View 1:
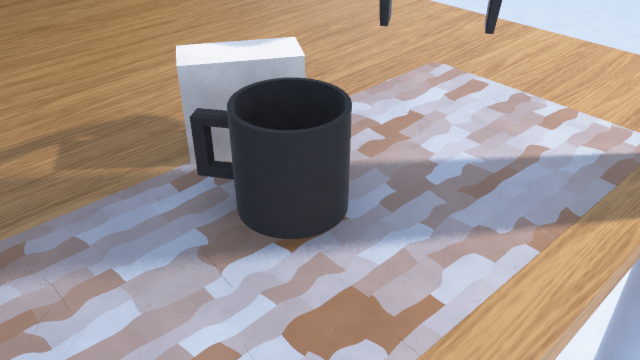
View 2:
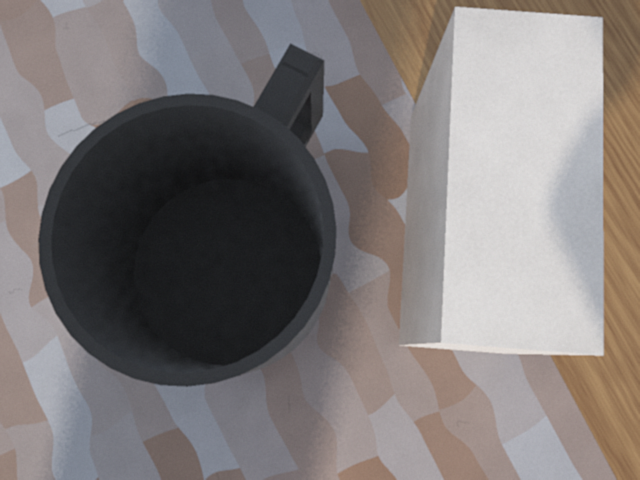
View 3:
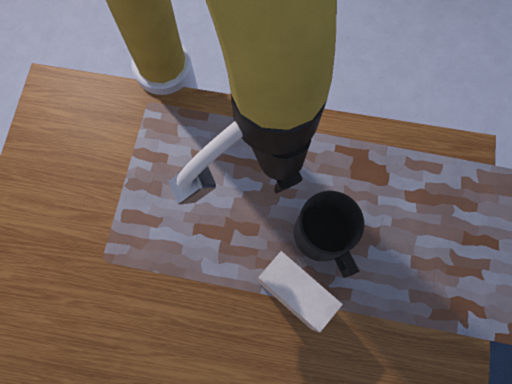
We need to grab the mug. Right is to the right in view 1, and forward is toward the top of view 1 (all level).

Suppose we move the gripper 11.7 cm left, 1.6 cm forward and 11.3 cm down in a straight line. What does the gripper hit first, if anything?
The mug
